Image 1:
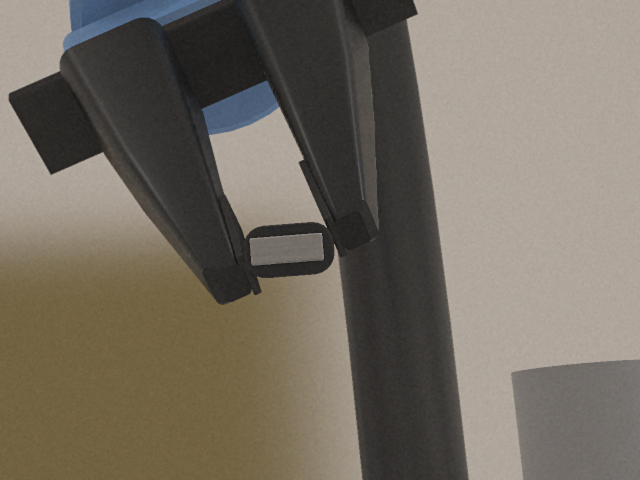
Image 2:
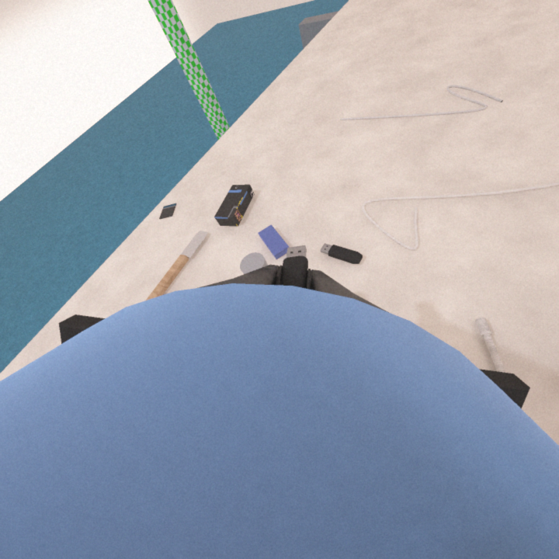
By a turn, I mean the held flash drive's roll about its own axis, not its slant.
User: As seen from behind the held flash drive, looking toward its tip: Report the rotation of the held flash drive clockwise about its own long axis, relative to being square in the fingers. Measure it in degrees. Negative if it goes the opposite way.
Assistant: -19
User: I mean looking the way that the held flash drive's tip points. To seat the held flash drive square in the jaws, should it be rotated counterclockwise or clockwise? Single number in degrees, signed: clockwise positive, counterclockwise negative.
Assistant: 19
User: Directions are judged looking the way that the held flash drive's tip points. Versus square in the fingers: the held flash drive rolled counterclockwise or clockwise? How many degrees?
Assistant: 19° counterclockwise
